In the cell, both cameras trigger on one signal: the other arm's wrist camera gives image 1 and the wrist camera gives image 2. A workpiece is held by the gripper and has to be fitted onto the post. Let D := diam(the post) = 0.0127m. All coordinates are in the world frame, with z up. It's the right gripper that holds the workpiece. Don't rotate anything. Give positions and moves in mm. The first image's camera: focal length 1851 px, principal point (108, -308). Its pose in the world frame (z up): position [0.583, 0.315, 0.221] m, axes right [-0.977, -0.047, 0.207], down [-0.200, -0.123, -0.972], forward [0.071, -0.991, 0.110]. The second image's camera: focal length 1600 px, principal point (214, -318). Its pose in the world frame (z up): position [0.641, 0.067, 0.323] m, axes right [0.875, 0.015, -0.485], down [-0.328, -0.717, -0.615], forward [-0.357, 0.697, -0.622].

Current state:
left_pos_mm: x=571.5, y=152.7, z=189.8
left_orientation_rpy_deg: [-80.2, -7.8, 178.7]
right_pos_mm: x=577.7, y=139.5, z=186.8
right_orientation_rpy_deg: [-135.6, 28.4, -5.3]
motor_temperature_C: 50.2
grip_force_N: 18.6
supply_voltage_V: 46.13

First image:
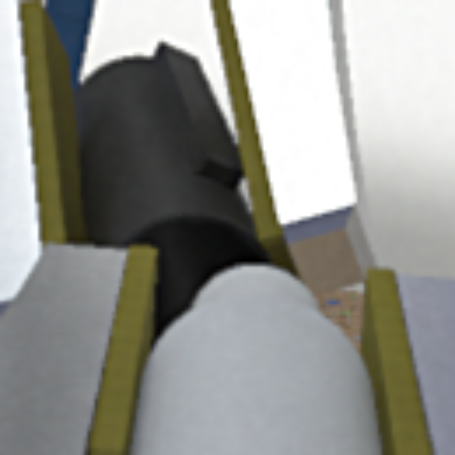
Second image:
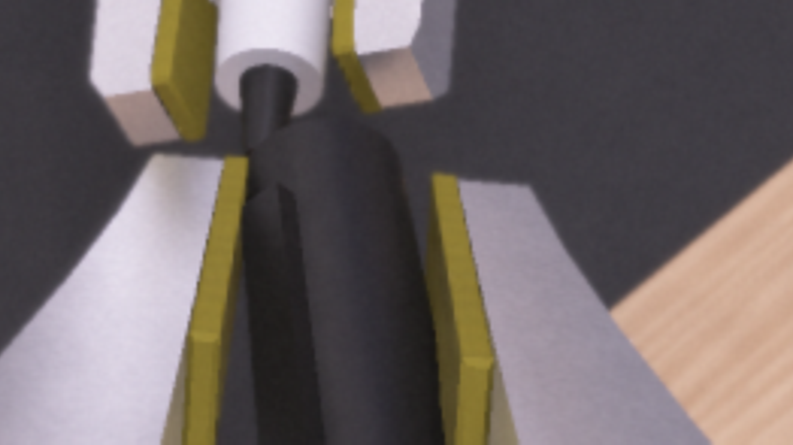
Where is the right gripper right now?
x=577.7, y=139.5, z=186.8
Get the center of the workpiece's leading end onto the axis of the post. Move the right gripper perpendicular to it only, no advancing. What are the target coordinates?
x=572.2, y=139.9, z=189.2
